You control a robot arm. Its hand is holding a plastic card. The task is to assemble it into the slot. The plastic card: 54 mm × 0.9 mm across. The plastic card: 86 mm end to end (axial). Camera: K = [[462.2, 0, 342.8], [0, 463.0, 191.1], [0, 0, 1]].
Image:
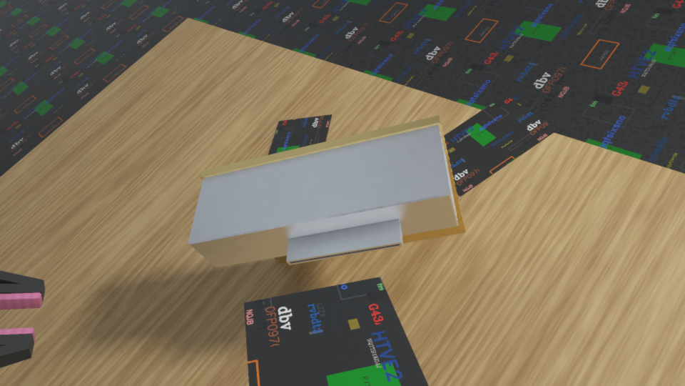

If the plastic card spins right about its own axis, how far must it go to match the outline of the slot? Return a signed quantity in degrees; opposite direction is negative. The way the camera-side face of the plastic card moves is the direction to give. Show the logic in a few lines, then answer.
Across its tip, its midline runs from [247, 302] to [376, 277]
Matched to the slot, that would run from [254, 316] to [373, 262]
So it's rolled about 18° right
So: -18
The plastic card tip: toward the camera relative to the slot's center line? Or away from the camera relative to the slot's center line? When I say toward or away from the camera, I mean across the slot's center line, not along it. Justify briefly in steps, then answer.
Tip at [313, 289], slot at [343, 254]
Gap along the axis ≈ 29.7 mm
Pushed straight in, it lands at [316, 226]
Its miss has a component of 27.5 px toward the camera
Scale that way ≈ 1.16 px/mm
Offset = 27.5 / 1.16 = 23.7 mm
So: Toward
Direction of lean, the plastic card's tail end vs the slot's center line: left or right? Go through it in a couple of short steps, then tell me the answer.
Tip at [313, 289]
30 mm back along its center line: [328, 350]
If it were straight, that would be at [310, 368]
The difference has a component of 18.5 px right
At about 2.91 px/mm, that's 18.5 / 2.91 = 6.4 mm
Its tail end leans asin(6.4 / 30) = 12° that way, so its tip points left
So: Right
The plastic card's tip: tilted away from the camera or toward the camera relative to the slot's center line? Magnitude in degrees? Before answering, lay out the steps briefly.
If it were straight, the plastic card would be seen about 65° from end-on
It's seen about 43° from end-on
Its tail end leans 65 - 43 = 22° toward the camera, so its tip points away from the camera
So: Away, 22 degrees
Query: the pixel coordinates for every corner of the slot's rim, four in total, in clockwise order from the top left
[291, 261], [397, 244], [397, 245], [292, 263]
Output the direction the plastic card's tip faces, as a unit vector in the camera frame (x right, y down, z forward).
[-0.22, -0.50, 0.84]
